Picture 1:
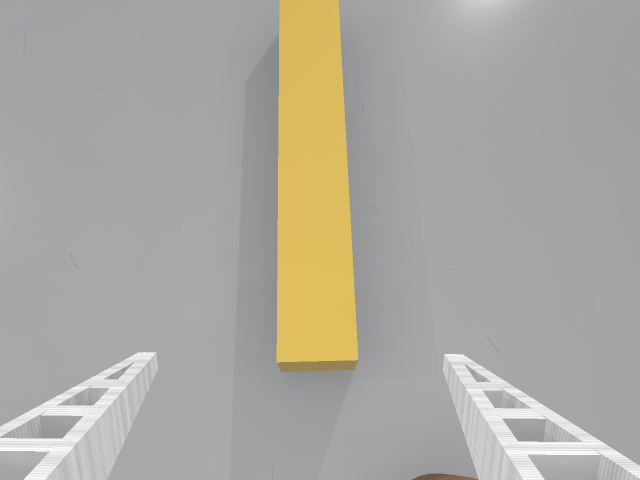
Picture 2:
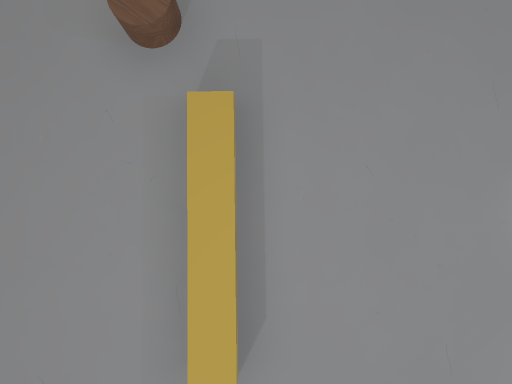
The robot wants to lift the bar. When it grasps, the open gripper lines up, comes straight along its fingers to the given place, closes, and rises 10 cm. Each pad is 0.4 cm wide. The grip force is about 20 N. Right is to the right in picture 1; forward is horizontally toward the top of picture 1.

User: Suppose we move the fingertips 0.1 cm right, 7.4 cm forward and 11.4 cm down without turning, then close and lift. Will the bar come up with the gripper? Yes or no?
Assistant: Yes

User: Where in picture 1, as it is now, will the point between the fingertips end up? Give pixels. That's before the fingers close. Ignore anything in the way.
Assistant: (314, 250)
